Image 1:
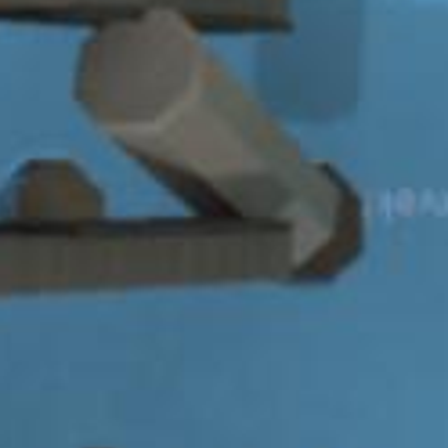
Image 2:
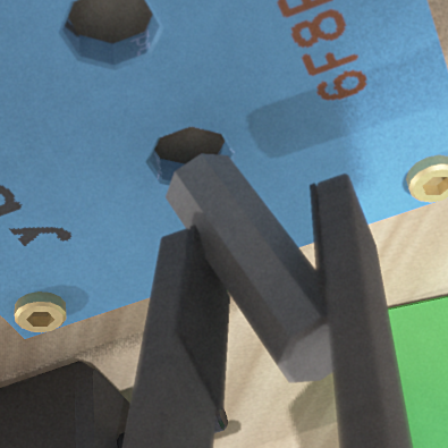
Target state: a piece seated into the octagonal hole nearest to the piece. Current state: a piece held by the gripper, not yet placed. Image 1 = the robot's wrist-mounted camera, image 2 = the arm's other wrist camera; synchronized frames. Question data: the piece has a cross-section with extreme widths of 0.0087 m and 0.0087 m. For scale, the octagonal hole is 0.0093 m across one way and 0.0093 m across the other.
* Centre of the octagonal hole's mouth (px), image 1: (303, 222)
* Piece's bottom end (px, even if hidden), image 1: (284, 213)
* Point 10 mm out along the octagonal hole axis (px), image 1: (257, 226)
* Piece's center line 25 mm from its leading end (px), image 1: (161, 92)
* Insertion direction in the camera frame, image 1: [0.17, -0.07, 0.98]
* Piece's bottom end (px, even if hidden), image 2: (200, 183)
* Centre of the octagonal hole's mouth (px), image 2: (191, 159)
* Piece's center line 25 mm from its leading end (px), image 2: (301, 324)
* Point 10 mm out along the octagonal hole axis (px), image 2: (199, 221)
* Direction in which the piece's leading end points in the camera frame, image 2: [-0.45, -0.60, 0.66]
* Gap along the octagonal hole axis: 4 mm
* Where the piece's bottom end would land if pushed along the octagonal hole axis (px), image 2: (197, 156)
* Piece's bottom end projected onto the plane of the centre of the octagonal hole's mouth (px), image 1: (303, 212)
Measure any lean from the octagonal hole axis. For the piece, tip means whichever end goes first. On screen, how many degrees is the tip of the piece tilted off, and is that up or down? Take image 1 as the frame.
20°, down
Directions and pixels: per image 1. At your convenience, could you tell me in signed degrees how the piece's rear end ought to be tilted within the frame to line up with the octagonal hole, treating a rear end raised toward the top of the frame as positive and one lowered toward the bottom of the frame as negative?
-20°
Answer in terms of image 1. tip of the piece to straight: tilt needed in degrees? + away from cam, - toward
-2°
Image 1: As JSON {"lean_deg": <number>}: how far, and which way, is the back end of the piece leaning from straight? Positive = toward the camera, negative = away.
{"lean_deg": 2}
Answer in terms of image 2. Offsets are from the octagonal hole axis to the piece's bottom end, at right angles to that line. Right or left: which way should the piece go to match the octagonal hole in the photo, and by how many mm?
Left, 1 mm
